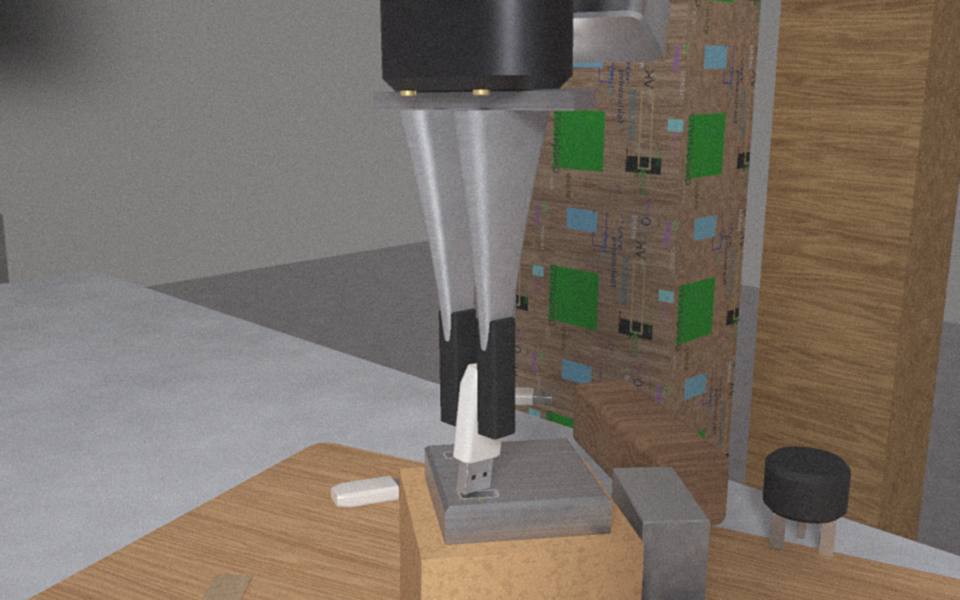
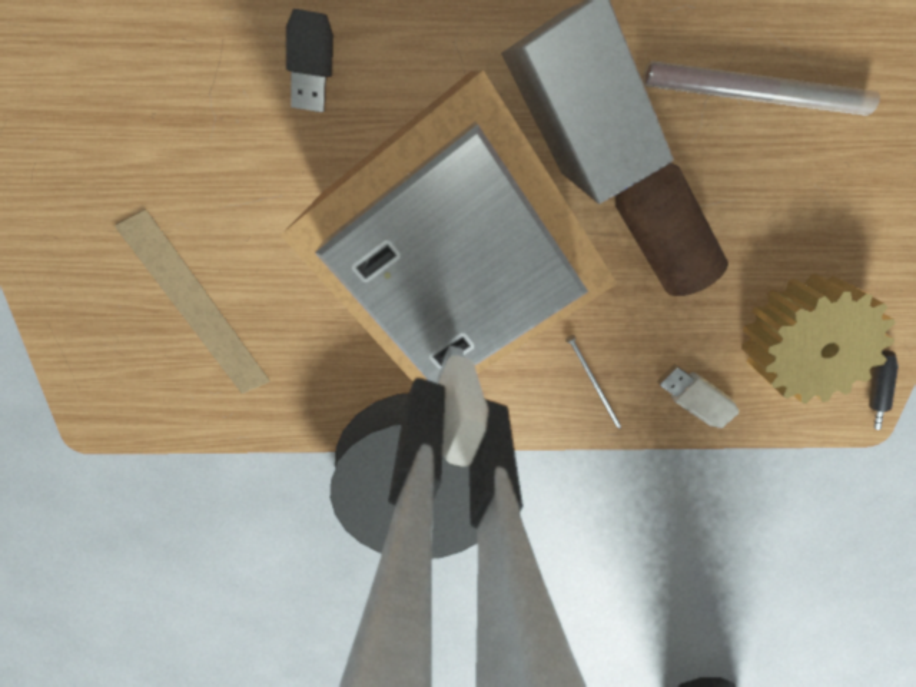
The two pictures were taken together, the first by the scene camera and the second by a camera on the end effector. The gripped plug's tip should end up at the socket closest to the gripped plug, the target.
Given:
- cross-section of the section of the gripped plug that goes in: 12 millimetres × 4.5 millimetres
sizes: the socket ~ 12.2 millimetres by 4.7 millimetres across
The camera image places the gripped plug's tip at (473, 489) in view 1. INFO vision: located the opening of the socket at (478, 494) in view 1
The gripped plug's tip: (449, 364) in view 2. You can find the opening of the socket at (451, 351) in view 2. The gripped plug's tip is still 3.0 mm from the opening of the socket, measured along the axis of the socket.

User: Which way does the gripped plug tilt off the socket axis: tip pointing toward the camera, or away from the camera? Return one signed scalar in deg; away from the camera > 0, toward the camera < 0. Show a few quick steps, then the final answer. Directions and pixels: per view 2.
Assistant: Tip at (449, 364)
30 mm back along its center line: (459, 412)
If it were straight, that would be at (451, 418)
The difference has a component of 5.4 px toward the camera
At about 3.16 px/mm, that's 5.4 / 3.16 = 1.7 mm
Its rear end leans asin(1.7 / 30) = 3° that way, so its tip points away from the camera
Final answer: 3

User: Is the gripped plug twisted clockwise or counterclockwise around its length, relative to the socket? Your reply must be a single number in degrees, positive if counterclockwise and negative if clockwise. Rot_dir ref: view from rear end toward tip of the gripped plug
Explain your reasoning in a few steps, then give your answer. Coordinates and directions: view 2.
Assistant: Across its tip, its midline runs from (443, 362) to (456, 365)
Matched to the socket, that would run from (445, 358) to (454, 369)
So it's rolled about 33° counterclockwise
Final answer: 33

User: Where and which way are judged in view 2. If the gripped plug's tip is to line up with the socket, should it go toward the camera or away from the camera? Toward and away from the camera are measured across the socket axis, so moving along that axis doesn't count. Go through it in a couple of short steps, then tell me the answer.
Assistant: View 2: tip at (449, 364), socket at (451, 351)
View 1: tip at (473, 489), socket at (478, 494)
Let g be the gap along the axis, d the offset away from view 2's camera, and s the offset to the right in view 2
s ≈ -0.7 mm
In view 2 it looks 3.9 mm out along the axis: 0.46 g + 0.89 d = 3.9
In view 1 it looks 1.7 mm out along the axis: 0.91 g - 0.37 d - 0.17 s = 1.7
Solving: g = 2.9 mm, d = 2.9 mm
Final answer: toward

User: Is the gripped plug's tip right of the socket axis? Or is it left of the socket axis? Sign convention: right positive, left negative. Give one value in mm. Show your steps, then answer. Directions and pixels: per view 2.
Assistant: Tip at (449, 364), socket at (451, 351)
Gap along the axis ≈ 3.0 mm
Pushed straight in, it lands at (449, 359)
Its miss has a component of 2.3 px left
Scale that way ≈ 3.15 px/mm
Offset = 2.3 / 3.15 = 0.7 mm
Final answer: -0.7

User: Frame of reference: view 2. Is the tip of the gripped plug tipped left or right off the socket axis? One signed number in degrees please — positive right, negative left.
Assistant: -4

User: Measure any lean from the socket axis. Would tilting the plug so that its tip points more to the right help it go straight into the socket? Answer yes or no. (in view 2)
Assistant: yes
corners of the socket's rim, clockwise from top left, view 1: (460, 492), (494, 490), (497, 496), (462, 498)
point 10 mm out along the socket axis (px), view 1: (478, 467)
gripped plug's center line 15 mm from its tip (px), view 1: (477, 447)
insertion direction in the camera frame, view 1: [-0.01, 0.97, 0.23]
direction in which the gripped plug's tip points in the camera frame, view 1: [-0.10, 0.97, 0.20]
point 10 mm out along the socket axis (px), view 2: (452, 366)
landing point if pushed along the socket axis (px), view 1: (473, 497)
